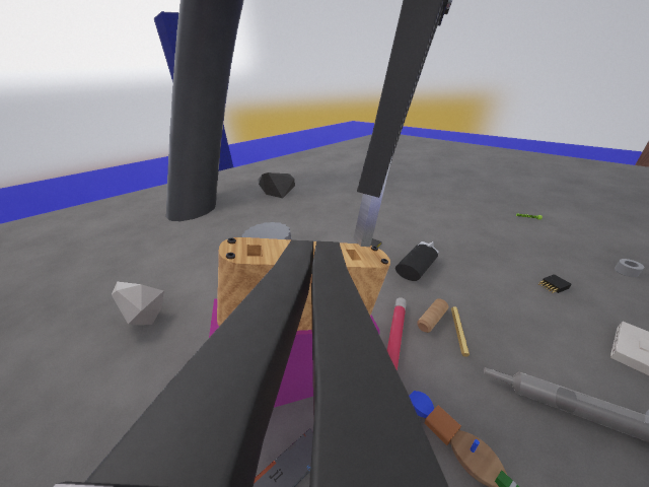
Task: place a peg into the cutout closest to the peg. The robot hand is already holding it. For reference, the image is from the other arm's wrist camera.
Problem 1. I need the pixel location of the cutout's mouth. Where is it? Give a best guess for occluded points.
(353, 254)
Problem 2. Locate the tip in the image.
(361, 242)
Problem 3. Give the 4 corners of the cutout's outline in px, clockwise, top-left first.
(345, 249), (355, 249), (362, 260), (352, 260)
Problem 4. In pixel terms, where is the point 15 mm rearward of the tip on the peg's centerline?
(367, 217)
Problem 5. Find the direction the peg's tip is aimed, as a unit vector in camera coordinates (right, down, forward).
[-0.16, 0.92, 0.36]
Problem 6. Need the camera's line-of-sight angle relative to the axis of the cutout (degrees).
62
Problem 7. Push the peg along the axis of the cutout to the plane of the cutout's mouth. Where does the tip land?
(358, 253)
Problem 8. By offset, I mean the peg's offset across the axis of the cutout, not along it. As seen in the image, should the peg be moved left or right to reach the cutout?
Left
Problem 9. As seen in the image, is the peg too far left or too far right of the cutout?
Too far right
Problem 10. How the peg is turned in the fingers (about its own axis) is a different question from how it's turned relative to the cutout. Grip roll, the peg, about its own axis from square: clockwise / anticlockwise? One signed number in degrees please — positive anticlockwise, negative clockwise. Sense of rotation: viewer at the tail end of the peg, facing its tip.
30
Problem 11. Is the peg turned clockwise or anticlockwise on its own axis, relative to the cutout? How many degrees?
1° clockwise
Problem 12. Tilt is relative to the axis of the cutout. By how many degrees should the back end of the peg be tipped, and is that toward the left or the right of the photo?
4°, toward the right.
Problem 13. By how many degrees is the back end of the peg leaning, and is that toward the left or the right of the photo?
4°, toward the left.
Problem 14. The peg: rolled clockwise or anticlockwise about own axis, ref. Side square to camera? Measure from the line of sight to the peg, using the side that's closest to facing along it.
anticlockwise
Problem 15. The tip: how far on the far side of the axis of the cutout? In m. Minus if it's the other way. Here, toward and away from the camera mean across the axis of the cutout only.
0.004
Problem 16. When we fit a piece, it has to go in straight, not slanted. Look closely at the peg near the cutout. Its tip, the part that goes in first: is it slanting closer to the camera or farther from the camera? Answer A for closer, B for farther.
A
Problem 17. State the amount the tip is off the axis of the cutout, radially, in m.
0.004
